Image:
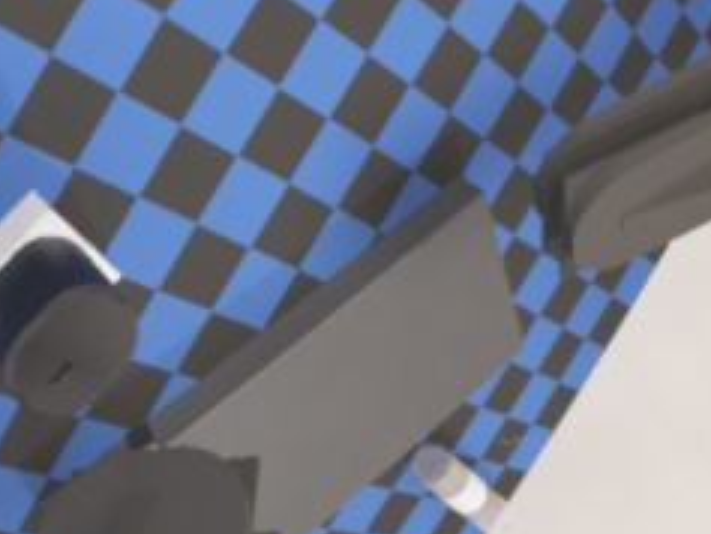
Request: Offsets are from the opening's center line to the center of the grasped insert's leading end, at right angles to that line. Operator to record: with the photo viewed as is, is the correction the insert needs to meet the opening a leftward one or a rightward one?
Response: Leftward
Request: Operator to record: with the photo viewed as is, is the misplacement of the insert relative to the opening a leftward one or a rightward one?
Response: Rightward
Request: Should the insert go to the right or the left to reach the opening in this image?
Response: The left
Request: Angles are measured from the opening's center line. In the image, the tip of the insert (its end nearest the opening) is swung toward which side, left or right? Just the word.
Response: right
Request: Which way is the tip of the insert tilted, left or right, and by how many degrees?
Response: Right, 8 degrees
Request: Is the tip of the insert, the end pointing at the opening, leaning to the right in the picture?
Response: Yes
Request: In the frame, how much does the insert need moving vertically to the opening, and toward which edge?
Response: 6.0 mm, toward the top edge
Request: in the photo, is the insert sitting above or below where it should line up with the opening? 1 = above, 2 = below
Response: 2
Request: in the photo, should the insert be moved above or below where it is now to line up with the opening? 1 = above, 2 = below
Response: 1
